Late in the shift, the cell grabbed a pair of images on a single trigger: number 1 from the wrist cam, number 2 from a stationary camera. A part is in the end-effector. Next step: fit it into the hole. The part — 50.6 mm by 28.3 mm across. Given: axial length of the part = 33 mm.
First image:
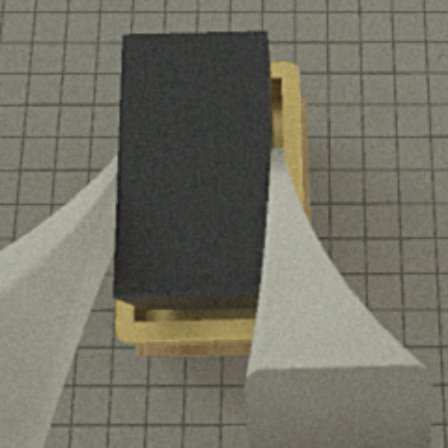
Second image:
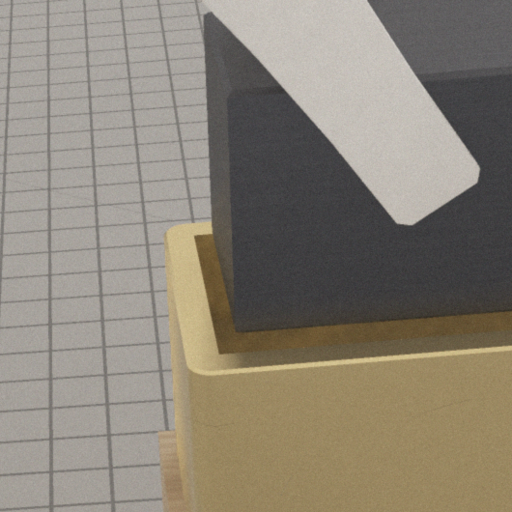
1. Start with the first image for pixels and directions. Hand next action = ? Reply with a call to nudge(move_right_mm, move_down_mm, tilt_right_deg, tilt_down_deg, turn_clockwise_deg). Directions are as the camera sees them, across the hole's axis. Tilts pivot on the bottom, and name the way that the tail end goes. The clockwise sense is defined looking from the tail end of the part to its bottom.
nudge(-0.3, -0.2, 0, 0, 0)
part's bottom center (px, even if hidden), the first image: (211, 194)
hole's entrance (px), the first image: (210, 194)
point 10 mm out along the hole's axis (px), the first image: (206, 185)
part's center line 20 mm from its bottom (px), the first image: (201, 173)
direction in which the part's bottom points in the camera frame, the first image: [0.00, 0.28, 0.96]
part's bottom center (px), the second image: (413, 268)
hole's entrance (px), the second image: (414, 273)
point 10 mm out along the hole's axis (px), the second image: (415, 206)
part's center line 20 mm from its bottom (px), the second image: (415, 130)
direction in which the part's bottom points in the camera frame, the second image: [0.09, 0.88, 0.47]
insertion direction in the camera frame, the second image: [0.09, 0.88, 0.47]
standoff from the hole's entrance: 1 mm
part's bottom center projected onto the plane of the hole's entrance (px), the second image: (413, 274)
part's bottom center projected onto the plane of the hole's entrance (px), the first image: (212, 195)

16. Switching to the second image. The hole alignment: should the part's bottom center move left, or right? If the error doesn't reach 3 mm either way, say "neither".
neither
